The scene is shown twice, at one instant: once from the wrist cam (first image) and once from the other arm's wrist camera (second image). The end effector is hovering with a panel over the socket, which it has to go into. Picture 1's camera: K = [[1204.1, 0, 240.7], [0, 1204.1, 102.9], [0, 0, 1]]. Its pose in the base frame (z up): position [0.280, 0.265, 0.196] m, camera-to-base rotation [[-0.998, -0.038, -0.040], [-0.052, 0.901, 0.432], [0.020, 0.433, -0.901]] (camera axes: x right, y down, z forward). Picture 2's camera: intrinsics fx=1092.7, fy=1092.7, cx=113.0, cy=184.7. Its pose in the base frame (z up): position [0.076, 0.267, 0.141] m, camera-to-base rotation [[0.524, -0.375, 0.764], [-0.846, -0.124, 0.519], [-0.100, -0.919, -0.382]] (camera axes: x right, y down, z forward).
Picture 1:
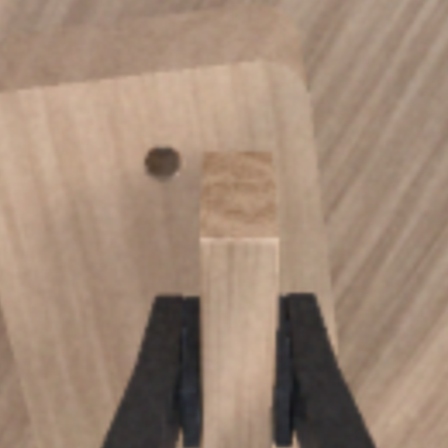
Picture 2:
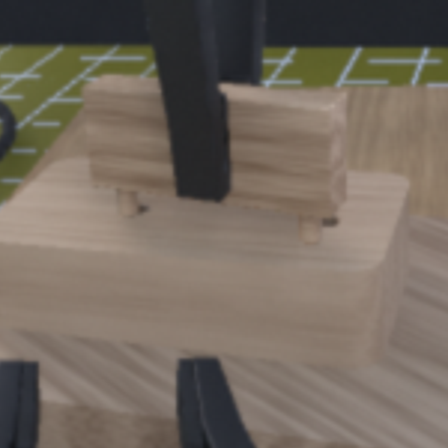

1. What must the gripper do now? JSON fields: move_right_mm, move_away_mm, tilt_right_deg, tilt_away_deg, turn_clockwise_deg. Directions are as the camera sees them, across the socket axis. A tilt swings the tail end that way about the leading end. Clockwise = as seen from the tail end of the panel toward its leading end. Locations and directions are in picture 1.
{"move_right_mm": -7.9, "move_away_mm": 0.2, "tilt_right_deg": 0, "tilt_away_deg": 1, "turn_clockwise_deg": -8}
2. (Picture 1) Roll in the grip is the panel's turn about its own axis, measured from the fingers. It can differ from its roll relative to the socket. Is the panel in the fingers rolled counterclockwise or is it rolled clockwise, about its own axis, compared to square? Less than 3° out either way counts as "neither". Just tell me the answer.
neither
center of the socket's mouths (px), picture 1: (184, 286)
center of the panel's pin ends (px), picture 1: (234, 287)
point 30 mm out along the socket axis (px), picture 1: (179, 412)
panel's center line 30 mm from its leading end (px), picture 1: (236, 411)
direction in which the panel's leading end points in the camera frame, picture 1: [-0.02, -0.42, 0.91]
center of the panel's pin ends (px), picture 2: (215, 226)
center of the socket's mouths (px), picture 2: (229, 214)
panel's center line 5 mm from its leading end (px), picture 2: (214, 206)
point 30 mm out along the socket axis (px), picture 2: (221, 90)
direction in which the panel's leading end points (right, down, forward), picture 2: [0.09, 0.92, 0.38]
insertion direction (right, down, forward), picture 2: [0.10, 0.92, 0.38]
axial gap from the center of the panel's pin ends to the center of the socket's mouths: 0.4 mm
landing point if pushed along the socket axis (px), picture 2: (216, 228)
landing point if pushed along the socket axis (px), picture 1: (234, 286)
